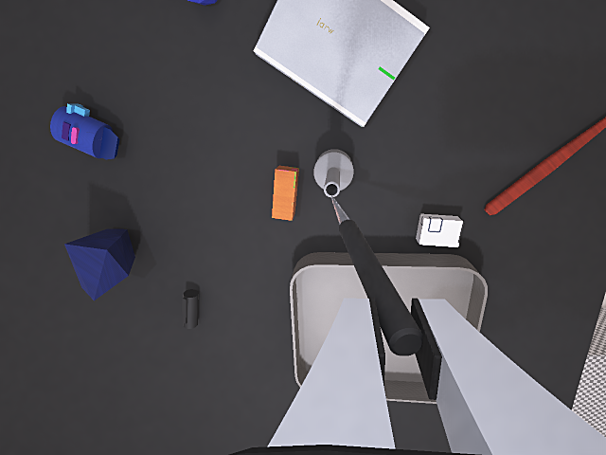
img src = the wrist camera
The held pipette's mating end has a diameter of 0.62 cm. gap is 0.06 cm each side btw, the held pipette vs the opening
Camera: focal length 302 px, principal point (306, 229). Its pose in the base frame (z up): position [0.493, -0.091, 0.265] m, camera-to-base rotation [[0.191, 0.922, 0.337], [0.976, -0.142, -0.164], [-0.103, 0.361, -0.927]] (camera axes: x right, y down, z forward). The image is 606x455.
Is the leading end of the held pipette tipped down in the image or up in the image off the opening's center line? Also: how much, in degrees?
Up, 1°

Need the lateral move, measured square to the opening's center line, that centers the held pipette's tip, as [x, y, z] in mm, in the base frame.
[-4.0, 0.6, 0.0]

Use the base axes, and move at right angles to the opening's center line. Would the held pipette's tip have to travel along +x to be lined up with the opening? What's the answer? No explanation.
No

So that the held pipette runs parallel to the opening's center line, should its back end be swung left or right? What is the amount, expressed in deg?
Left, 10°

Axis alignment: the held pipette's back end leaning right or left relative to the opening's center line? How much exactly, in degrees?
Right, 10°

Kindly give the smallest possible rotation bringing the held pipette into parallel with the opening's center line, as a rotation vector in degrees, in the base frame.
[9, -3, 0]

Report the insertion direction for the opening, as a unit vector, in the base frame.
[0.00, 0.00, -1.00]

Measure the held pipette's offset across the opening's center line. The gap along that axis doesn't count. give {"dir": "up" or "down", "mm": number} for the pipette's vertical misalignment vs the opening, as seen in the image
{"dir": "down", "mm": 4}

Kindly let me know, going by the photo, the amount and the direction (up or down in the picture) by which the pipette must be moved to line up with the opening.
Up, 4 mm
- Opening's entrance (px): (331, 189)
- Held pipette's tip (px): (331, 196)
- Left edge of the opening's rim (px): (325, 189)
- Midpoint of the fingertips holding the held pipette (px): (392, 315)

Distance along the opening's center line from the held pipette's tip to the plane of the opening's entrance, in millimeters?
Can't tell exactly when looking along the axis: probably 0 to 10 mm. A look from the side would help.
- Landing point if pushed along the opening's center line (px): (331, 196)
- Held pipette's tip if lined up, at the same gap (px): (331, 190)
